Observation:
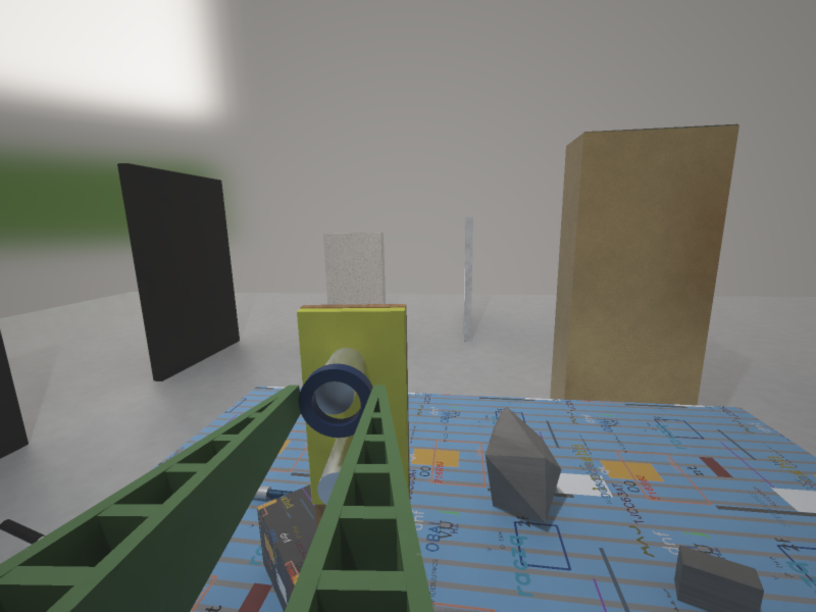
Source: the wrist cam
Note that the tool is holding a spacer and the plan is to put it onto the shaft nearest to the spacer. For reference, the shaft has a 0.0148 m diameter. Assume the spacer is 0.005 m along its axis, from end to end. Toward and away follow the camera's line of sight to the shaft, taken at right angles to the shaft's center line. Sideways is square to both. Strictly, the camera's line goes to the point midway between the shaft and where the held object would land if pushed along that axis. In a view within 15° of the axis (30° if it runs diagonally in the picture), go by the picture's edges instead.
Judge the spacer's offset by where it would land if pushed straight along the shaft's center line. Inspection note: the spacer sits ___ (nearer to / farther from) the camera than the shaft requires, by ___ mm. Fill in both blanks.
Nearer to, 2.5 mm
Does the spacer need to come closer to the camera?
No.
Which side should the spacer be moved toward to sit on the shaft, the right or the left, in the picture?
left
